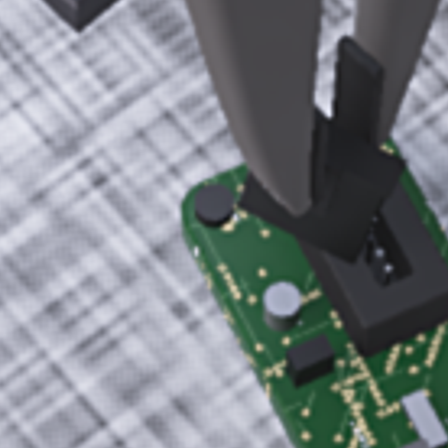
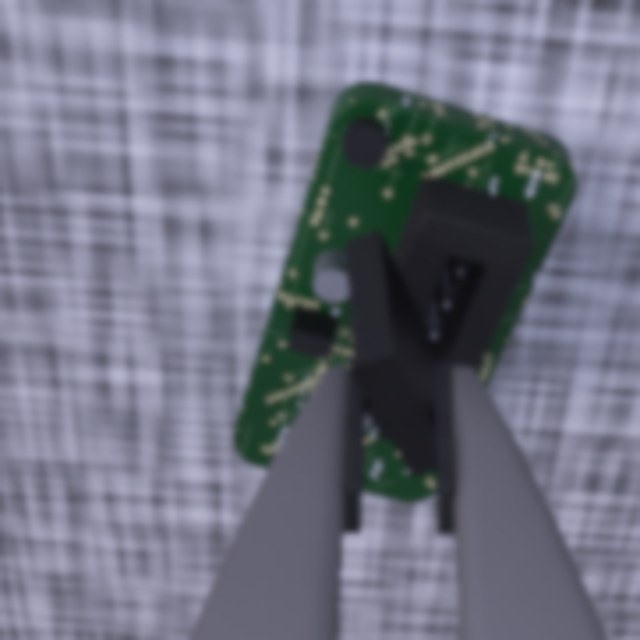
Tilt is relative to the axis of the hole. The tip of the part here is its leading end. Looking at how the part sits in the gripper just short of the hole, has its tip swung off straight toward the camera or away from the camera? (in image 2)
Its tip has swung 7° toward the camera.
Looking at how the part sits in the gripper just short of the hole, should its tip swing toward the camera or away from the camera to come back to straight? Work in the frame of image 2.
Its tip should swing 7° away from the camera.
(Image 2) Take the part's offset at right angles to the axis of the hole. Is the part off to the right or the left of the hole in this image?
The left
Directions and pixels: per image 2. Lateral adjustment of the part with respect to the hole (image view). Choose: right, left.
Right
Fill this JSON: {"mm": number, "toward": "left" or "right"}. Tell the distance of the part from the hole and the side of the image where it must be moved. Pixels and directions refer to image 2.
{"mm": 8.1, "toward": "right"}
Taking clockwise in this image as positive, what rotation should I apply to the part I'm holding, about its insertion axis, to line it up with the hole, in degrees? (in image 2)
+39°
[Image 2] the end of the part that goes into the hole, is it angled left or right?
left
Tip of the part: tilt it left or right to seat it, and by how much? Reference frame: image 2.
Right by 5°
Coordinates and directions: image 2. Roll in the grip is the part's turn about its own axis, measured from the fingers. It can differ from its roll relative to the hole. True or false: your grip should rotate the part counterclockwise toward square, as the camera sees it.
False
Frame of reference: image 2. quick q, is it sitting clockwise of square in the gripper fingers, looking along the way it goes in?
no
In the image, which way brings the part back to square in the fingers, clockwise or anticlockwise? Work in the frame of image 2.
clockwise
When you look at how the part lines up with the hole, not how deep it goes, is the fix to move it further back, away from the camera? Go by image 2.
Yes
